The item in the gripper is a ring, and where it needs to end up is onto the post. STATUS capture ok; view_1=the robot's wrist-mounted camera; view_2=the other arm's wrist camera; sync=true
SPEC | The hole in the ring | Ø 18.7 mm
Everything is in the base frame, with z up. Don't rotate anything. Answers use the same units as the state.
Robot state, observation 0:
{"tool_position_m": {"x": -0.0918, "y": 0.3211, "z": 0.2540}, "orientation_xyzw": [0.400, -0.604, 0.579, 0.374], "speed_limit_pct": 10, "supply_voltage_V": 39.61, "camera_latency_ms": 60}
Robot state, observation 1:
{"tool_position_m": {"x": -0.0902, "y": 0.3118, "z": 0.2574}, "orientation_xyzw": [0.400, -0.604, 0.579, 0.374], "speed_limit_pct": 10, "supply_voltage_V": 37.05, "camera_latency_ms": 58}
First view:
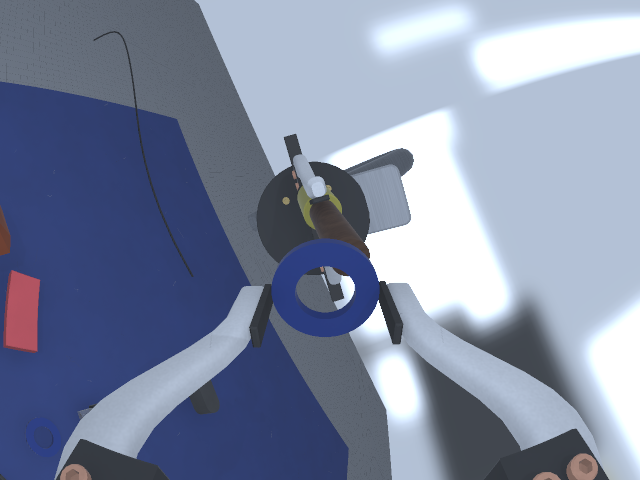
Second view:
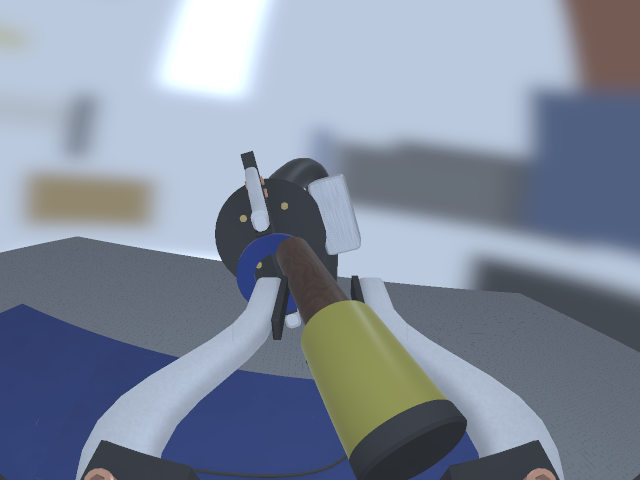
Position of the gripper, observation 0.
{"x": -0.0918, "y": 0.3211, "z": 0.2540}
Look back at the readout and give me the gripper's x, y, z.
{"x": -0.0902, "y": 0.3118, "z": 0.2574}
